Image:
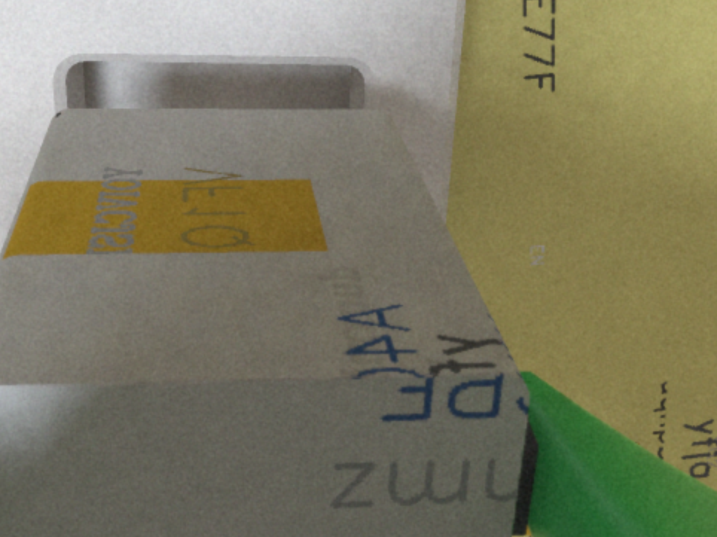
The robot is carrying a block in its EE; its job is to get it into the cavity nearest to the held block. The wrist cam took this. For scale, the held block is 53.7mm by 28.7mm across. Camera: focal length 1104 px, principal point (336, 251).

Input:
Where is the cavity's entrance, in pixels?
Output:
(217, 144)

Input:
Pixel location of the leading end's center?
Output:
(225, 194)

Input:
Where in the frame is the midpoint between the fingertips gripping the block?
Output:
(240, 413)

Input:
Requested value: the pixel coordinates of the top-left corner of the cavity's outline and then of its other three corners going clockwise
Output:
(62, 63), (367, 68), (359, 217), (73, 217)

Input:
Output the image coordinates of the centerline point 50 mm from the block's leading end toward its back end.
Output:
(234, 351)

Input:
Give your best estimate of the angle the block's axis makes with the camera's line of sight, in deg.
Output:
22°

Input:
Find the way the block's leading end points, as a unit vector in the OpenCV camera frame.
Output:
[-0.11, -0.42, 0.90]

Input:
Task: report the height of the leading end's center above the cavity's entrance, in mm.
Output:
31 mm

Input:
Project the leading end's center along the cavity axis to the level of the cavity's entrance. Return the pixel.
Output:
(226, 130)

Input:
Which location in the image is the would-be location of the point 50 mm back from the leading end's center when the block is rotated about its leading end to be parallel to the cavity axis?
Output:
(224, 353)

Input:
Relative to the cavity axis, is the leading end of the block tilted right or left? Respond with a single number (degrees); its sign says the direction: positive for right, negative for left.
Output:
-1

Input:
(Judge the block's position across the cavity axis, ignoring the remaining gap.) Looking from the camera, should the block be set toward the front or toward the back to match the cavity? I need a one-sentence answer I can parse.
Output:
It should be set toward the back.

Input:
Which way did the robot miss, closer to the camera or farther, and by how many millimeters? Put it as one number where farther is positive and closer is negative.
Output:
-3 mm

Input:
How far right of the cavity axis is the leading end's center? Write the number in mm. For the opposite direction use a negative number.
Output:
+2

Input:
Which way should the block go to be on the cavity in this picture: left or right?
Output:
left
